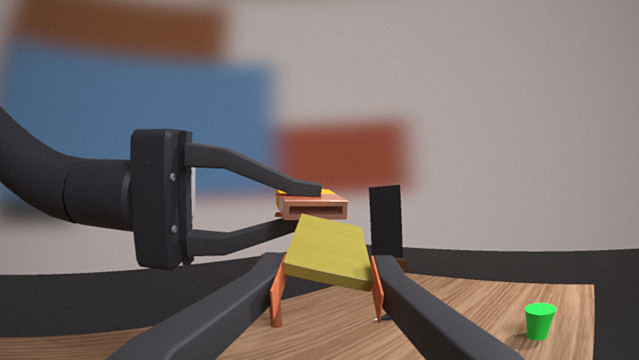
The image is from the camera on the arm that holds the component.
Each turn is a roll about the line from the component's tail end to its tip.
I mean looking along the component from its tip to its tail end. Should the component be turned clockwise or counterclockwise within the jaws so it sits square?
Clockwise
